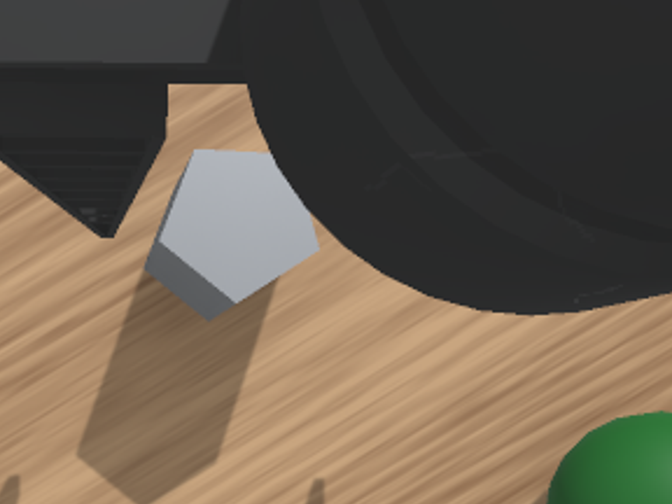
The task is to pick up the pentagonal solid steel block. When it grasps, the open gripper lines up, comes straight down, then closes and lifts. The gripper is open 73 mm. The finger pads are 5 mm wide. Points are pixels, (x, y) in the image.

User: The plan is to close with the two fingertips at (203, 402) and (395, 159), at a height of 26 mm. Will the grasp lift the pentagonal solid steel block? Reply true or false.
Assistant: false
